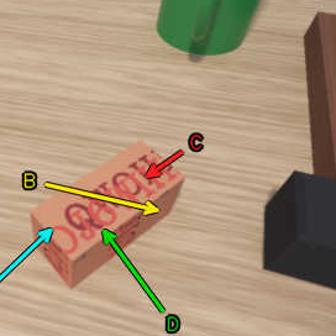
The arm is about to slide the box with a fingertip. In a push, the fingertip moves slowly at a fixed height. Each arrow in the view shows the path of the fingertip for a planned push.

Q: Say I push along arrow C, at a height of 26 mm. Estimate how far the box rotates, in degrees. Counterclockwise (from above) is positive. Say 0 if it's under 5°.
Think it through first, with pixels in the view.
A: The push goes from [181, 152] to [148, 175].
In the view, it goes mostly left.
The center of mass is at [106, 212]. Projected to the push's height, it's at [108, 204].
The push's line passes through the center of mass.
Pushing left, through the center of mass, slides it with almost no turn.
Answer: 0
